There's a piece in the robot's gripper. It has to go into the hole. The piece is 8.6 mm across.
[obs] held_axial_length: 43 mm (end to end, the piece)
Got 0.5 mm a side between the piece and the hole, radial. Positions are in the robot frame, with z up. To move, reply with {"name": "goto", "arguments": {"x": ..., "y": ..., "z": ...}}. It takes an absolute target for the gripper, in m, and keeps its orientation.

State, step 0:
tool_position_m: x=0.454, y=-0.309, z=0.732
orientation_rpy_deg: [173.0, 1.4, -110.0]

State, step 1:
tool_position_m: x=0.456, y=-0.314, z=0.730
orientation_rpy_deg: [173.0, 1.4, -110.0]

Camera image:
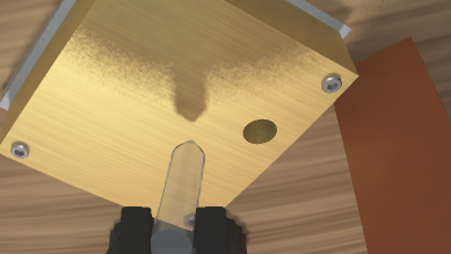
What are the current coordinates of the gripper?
x=0.456, y=-0.314, z=0.730

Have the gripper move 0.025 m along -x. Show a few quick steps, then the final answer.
Now at x=0.456, y=-0.314, z=0.730
Move by x=-0.025, y=0.000, z=0.000
x: 0.456 - 0.025 = 0.431
y: -0.314 + 0.000 = -0.314
z: 0.730 + 0.000 = 0.730
Answer: {"name": "goto", "arguments": {"x": 0.431, "y": -0.314, "z": 0.730}}

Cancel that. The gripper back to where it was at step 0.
{"name": "goto", "arguments": {"x": 0.454, "y": -0.309, "z": 0.732}}
